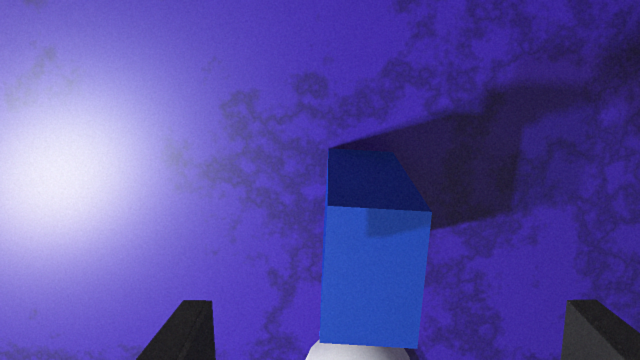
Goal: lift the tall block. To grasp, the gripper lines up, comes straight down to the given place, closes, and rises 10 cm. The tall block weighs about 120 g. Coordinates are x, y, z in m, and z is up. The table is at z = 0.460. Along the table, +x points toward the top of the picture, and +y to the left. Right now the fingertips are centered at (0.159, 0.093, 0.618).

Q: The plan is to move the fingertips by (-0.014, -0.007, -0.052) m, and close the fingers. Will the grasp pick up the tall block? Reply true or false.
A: false

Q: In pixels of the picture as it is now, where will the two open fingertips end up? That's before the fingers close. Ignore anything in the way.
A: (280, 292) and (500, 292)
